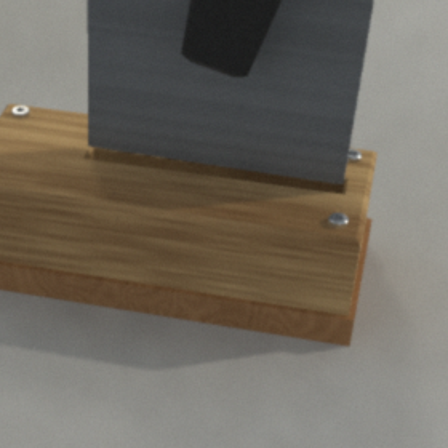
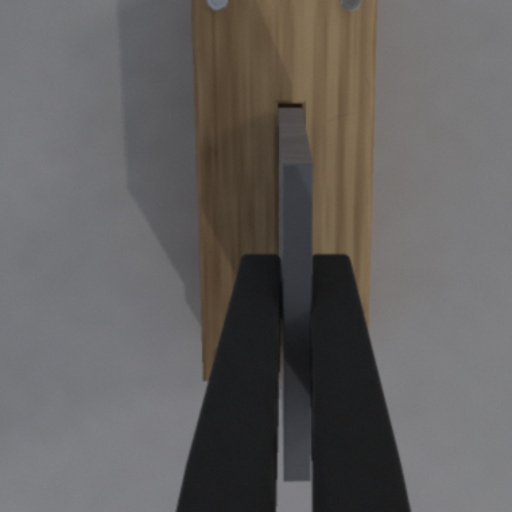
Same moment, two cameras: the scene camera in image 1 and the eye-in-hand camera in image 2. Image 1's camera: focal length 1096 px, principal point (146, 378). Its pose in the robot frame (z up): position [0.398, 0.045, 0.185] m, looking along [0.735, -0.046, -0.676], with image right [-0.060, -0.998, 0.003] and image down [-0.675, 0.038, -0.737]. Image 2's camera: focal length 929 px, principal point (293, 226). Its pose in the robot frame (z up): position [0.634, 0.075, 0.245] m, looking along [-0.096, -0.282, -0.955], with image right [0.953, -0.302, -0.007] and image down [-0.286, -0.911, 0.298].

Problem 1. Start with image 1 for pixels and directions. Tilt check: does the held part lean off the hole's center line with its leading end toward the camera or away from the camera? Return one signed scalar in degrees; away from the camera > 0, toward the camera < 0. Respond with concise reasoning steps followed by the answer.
If it were straight, the held part would be seen about 59° from end-on
It's seen about 61° from end-on
Its tail end leans 61 - 59 = 2° away from the camera, so its leading end points toward the camera
Final answer: -2
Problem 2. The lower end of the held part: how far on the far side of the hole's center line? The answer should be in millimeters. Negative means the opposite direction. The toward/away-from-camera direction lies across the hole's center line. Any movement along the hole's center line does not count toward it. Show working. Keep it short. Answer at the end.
Image 1: leading end at (215, 160), hole at (214, 168)
Image 2: leading end at (290, 240), hole at (289, 237)
Let g be the gap along the axis, d the offset away from image 1's camera, and s the offset to the right in image 1
s ≈ 0.1 mm
In image 1 it looks 1.8 mm out along the axis: 0.85 g + 0.52 d = 1.8
In image 2 it looks 0.1 mm across the axis (right is positive): 0.98 d + 0.2 s = 0.1
Solving: g = 2.1 mm, d = 0.1 mm
Final answer: 0.1
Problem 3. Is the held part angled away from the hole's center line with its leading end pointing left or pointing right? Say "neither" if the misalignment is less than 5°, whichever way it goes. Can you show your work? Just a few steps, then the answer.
Leading end at (215, 160)
10 mm back along its center line: (218, 120)
If it were straight, that would be at (217, 120)
The difference has a component of 1.0 px right
At about 4.54 px/mm, that's 1.0 / 4.54 = 0.2 mm
Its tail end leans asin(0.2 / 10) = 1° that way, so its leading end points left
Final answer: neither
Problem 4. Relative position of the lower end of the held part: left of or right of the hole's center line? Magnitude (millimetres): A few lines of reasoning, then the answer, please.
Leading end at (215, 160), hole at (214, 168)
Gap along the axis ≈ 2.1 mm
Pushed straight in, it lands at (214, 168)
Its miss has a component of 0.5 px right
Scale that way ≈ 4.39 px/mm
Offset = 0.5 / 4.39 = 0.1 mm
Final answer: Right, 0.1 mm
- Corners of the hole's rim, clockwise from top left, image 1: (93, 146), (345, 180), (342, 192), (87, 157)
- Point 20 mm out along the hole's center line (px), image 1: (218, 88)
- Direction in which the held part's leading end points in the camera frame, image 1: [-0.03, 0.76, 0.65]
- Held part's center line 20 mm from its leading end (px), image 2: (292, 274)
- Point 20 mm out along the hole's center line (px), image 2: (288, 268)
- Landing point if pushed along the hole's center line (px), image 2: (290, 237)
